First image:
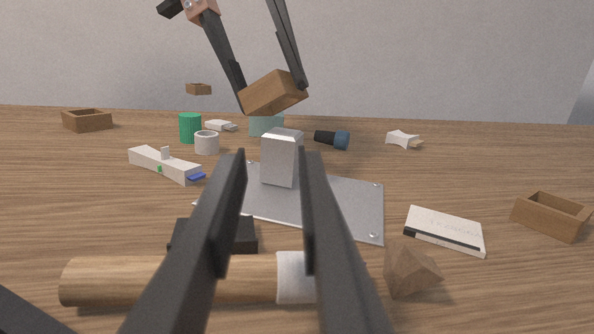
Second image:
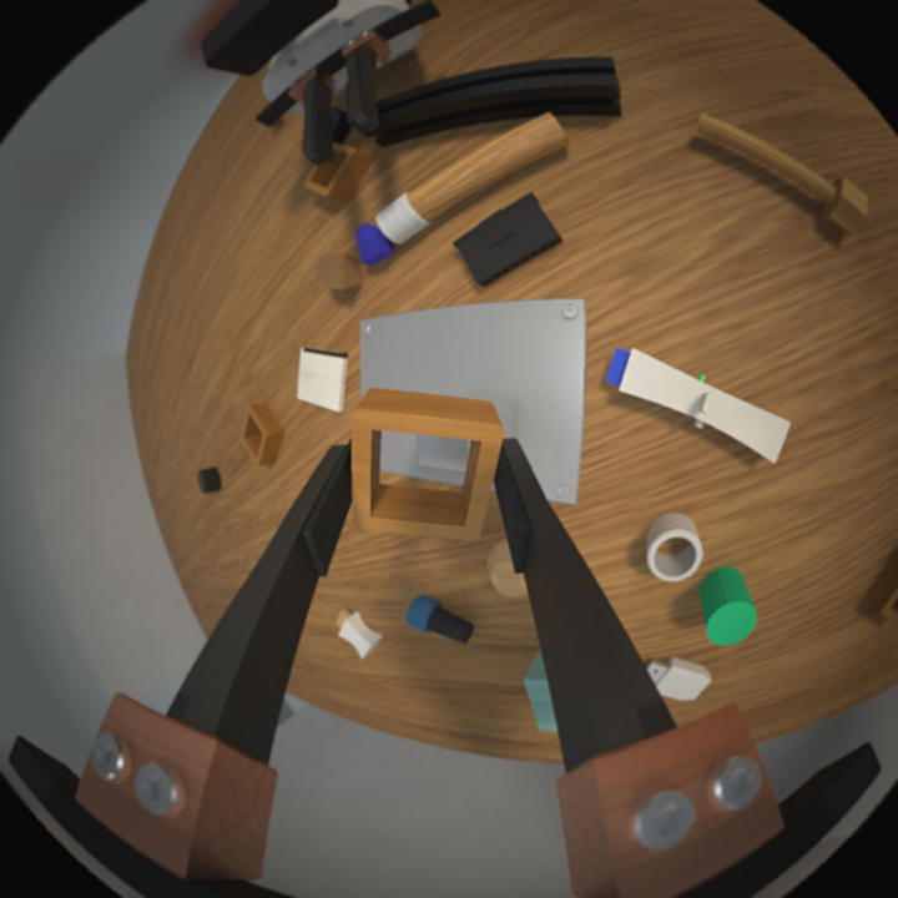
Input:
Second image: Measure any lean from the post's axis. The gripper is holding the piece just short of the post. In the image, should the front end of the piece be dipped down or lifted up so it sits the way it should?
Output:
down
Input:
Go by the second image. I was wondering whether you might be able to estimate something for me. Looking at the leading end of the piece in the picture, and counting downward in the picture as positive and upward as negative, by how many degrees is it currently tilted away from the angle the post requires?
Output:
-24.4°
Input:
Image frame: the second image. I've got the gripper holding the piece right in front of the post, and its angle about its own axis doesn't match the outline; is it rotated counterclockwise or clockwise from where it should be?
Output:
It's rotated 11.5° clockwise from where it should be.
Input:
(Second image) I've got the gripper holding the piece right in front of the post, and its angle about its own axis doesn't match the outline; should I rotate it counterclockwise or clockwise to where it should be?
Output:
Rotate it 11.5° counterclockwise.
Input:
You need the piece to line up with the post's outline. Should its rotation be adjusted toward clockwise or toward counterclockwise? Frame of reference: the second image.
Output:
It should be adjusted toward counterclockwise.
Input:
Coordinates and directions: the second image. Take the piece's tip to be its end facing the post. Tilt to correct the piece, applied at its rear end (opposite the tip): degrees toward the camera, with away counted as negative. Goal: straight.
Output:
-25.2°
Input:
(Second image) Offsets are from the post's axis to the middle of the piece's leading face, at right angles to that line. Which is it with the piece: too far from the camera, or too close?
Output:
Too close to the camera, 4 mm.
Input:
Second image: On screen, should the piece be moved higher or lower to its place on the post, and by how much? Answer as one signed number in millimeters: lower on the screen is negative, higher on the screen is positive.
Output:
+2 mm
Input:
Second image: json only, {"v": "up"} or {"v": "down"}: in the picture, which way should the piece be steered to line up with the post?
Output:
{"v": "up"}
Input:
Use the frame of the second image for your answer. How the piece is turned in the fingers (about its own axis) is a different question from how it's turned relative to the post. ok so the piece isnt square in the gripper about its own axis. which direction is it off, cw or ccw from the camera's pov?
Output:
cw
